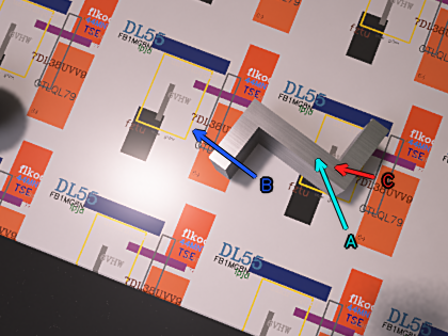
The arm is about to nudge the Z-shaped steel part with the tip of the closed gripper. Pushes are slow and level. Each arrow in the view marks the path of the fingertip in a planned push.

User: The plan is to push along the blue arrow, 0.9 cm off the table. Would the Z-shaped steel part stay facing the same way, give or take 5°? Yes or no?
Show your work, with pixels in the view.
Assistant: The push goes from (254, 176) to (195, 131).
In the view, it goes mostly left.
The center of mass is at (296, 151).
The push's line passes below the center of mass.
Pushing left, below the center of mass, turns it clockwise.
Answer: No
